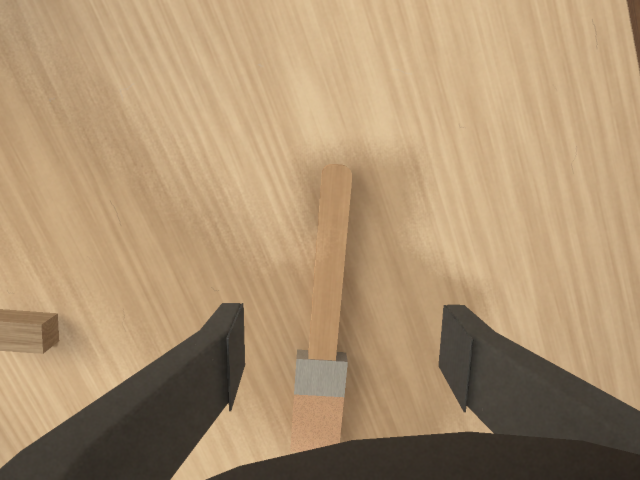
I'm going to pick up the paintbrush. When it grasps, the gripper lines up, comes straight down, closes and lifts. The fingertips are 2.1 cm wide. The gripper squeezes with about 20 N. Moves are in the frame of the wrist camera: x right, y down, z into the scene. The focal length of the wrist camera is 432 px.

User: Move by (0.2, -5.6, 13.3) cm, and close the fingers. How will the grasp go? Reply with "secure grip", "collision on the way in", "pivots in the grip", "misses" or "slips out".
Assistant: secure grip

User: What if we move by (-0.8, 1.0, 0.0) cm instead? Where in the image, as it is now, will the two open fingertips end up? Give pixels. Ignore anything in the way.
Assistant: (219, 365) and (416, 366)

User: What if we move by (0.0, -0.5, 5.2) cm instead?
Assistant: (265, 296) and (407, 297)
